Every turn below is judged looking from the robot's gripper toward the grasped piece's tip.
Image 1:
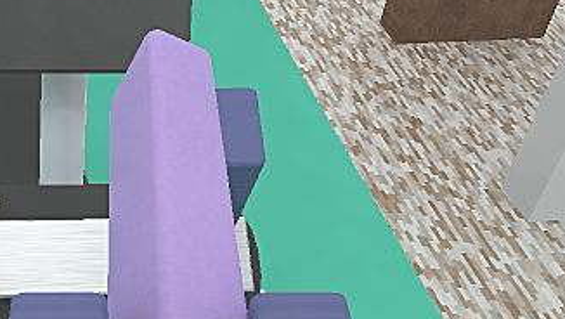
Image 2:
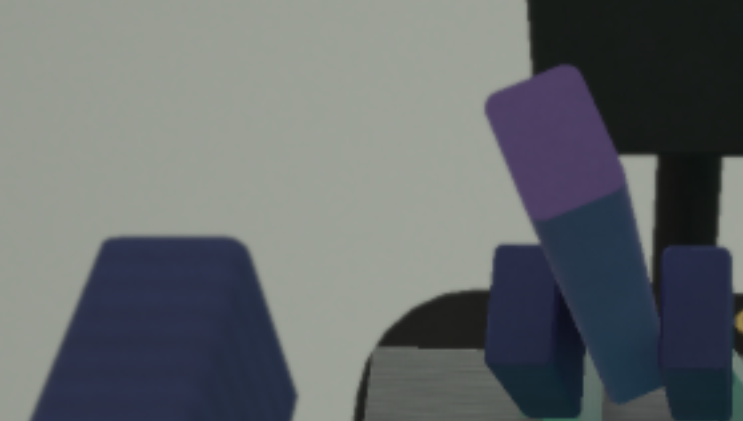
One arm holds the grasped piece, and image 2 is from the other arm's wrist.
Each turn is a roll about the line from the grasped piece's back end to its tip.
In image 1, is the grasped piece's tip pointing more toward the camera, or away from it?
away
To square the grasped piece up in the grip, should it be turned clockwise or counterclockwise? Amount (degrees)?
counterclockwise, 25.2 degrees
